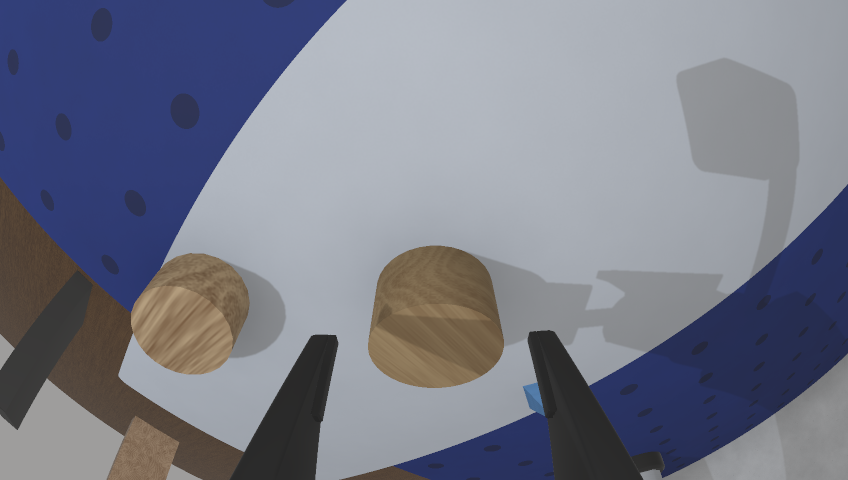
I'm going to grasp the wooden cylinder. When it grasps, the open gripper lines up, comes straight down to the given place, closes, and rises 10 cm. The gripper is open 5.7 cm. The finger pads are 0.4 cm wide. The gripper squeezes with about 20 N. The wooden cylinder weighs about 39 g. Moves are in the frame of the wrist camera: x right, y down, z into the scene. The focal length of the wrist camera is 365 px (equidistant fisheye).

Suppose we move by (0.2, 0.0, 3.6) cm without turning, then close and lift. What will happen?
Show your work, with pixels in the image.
Open fingertips: (363, 315) and (507, 312)
Their height above the table: 1.7 cm
Way in: clear.
The fingers overlap it by 1.5 cm from their tips.
Width at the pads: 4.9 cm
Once gripped, the pads press on it about 5° from head-on.
Weight: about 39 g
Center of mass: (435, 320), 0.5 cm horizontally from the middle of where it's gripped
The pads can hold that.
Answer: It's held firmly, and lifts cleanly.
